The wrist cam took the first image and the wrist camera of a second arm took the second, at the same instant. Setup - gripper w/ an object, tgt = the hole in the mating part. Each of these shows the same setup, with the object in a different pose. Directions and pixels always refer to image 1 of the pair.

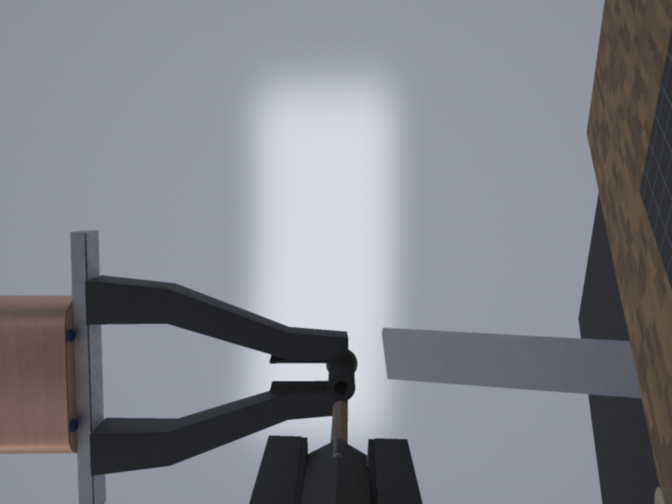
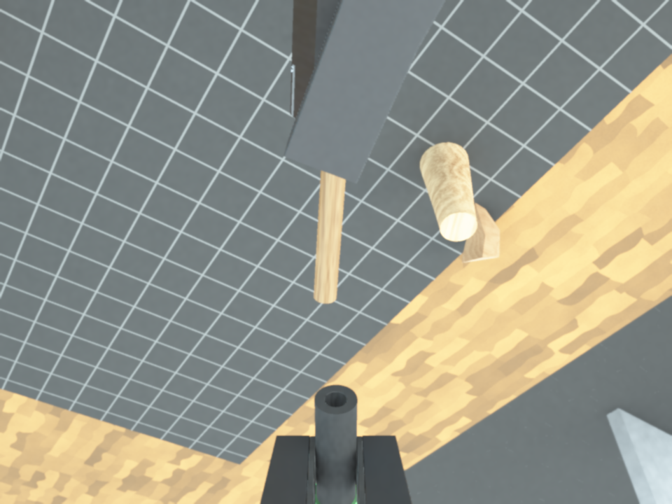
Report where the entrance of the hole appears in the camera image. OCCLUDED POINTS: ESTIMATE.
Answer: (341, 387)
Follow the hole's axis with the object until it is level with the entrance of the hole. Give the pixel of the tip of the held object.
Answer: (340, 381)

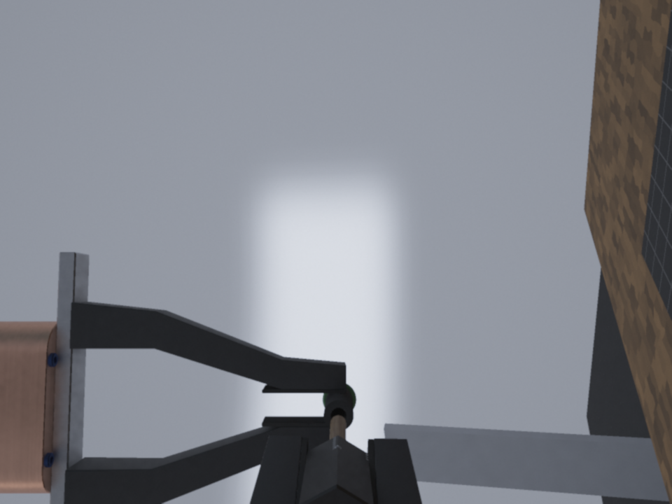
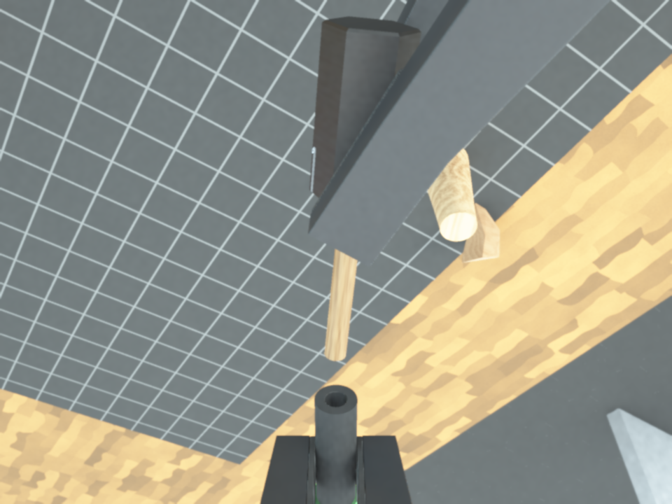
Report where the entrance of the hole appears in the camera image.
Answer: (338, 415)
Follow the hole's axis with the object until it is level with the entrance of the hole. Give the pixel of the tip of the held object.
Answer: (338, 415)

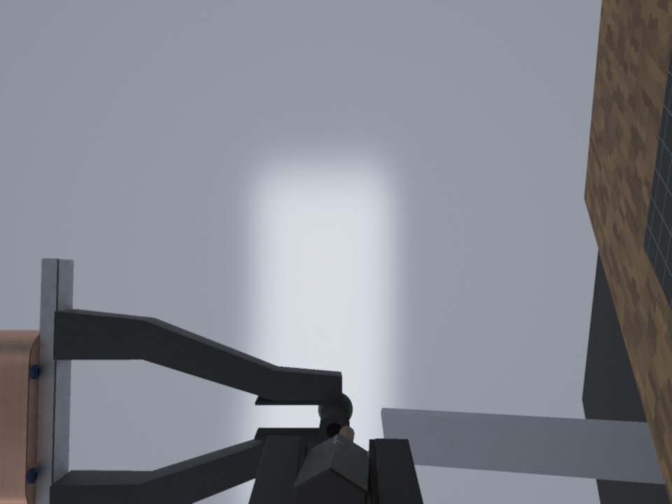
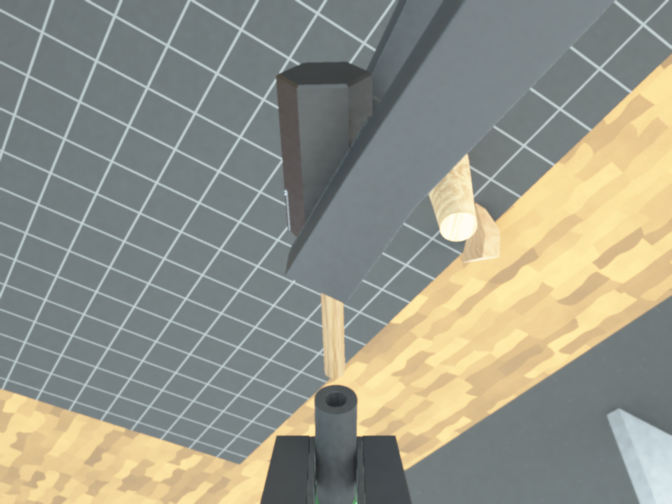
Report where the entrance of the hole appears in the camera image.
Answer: (334, 430)
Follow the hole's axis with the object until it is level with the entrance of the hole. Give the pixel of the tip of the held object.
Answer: (346, 429)

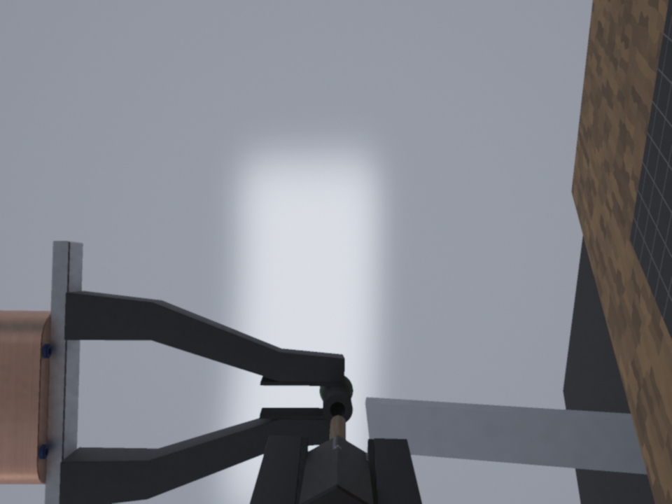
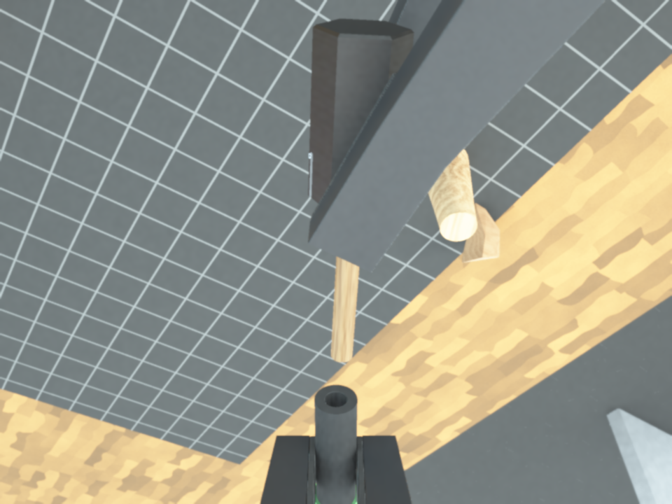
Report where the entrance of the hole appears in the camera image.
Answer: (337, 409)
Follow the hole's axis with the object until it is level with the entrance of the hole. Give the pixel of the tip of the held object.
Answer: (337, 413)
